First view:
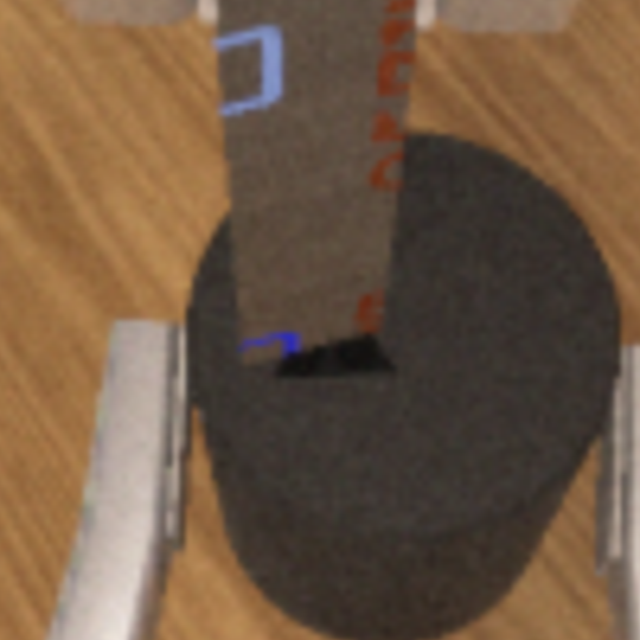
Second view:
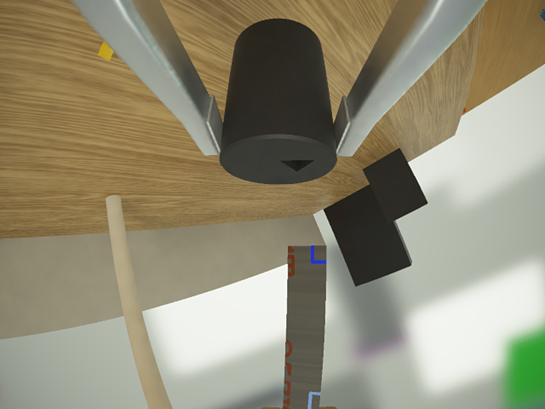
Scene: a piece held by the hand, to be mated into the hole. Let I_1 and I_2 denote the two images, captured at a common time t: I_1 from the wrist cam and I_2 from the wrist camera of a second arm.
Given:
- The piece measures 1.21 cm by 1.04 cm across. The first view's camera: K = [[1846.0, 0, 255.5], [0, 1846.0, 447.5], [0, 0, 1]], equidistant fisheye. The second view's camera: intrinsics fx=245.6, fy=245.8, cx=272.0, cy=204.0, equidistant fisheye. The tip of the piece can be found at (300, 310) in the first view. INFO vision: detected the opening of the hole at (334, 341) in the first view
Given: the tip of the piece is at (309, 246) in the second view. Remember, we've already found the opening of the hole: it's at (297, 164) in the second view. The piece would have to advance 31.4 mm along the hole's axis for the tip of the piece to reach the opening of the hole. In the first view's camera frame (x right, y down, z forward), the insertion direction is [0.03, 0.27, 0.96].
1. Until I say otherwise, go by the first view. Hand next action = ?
Twist the piece 15 degrees clockwise, as seen from its back end. Move the piece 3 mm right and 8 mm away from the camera. Then push it straight in.
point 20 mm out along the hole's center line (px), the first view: (336, 271)
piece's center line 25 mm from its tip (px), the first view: (301, 191)
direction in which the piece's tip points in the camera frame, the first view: [0.02, 0.27, 0.96]
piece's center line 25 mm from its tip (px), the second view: (307, 324)
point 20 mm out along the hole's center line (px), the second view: (298, 216)
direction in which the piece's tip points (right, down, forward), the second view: [0.02, -0.97, 0.24]
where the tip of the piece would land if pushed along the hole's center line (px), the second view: (306, 155)
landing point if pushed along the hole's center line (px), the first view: (303, 415)
